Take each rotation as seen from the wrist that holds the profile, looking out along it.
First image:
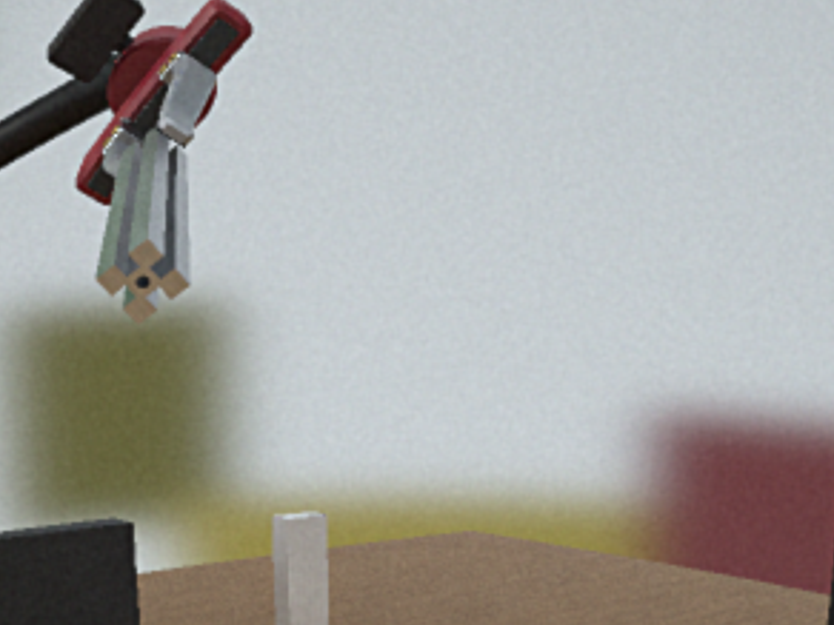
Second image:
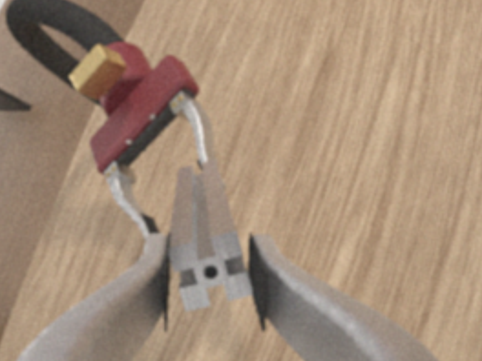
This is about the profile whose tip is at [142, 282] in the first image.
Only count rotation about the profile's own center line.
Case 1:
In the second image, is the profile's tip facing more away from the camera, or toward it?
away
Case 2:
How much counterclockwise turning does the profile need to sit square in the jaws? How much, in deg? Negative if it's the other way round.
-16
